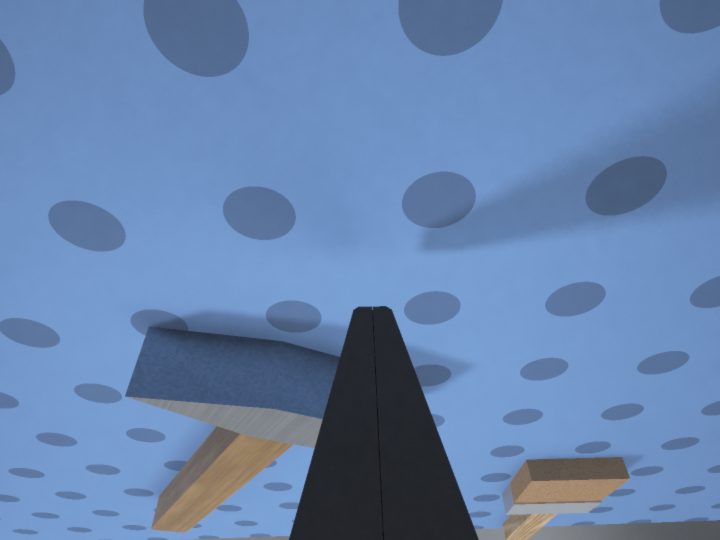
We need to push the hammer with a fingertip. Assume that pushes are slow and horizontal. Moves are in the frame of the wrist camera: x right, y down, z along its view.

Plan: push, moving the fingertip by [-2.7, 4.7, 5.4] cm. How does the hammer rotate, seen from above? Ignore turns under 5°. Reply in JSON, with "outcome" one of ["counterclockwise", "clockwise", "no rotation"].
{"outcome": "no rotation"}

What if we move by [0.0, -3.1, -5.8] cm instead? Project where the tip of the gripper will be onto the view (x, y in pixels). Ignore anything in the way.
[382, 137]
